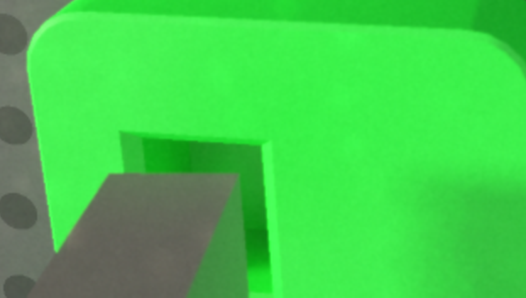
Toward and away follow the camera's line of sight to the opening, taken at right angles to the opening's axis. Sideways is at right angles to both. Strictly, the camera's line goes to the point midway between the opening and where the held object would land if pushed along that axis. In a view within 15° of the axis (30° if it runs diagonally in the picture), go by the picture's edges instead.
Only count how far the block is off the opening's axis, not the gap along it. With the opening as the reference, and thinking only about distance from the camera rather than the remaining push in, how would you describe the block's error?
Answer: Closer to the camera than the target

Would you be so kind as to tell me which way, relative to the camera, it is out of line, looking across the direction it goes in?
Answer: Toward the camera

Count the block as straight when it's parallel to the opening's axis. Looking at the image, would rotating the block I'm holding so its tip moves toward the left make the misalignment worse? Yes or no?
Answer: Yes

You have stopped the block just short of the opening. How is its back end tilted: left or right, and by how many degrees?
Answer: Right, 5°
